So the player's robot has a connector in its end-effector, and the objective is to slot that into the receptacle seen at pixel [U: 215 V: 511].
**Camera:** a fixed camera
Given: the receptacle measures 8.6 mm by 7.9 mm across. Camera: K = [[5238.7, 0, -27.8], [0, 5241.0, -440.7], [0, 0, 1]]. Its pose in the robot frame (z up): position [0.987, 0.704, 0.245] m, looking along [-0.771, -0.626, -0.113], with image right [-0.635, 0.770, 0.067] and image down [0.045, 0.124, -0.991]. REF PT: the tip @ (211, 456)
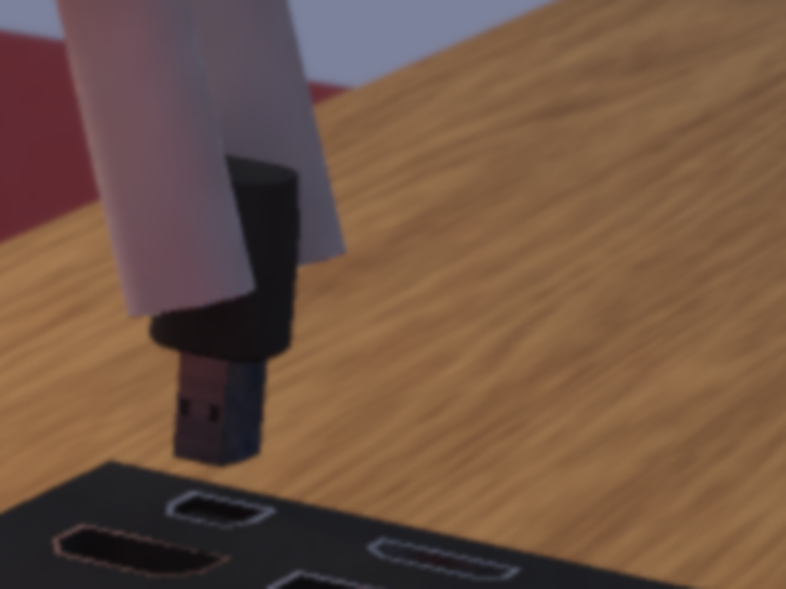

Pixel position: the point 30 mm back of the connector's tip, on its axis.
(232, 177)

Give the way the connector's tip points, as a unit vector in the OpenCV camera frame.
[-0.07, 0.99, 0.11]

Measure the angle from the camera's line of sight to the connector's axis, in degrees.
74 degrees

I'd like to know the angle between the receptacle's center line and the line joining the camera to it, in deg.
73 degrees

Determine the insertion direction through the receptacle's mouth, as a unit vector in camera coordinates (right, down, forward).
[-0.07, 0.99, 0.11]

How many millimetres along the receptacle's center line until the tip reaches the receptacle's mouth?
3.5 mm

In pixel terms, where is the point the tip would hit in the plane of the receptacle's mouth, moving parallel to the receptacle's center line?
(209, 488)

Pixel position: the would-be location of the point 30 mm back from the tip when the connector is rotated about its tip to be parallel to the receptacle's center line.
(232, 177)

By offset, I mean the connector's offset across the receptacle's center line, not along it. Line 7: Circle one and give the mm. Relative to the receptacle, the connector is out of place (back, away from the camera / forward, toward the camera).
Back, away from the camera, 8.1 mm

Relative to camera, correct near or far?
Near

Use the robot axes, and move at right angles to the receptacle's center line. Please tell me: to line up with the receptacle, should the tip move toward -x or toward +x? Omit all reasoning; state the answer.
+x

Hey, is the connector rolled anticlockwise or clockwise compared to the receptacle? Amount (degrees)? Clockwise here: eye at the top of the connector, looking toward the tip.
clockwise, 1 degree

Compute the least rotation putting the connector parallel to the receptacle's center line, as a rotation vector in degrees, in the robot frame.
[0, 0, 0]

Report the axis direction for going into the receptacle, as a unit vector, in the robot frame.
[0.00, 0.00, -1.00]

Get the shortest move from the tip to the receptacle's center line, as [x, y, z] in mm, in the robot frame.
[6.1, 5.4, 0.0]
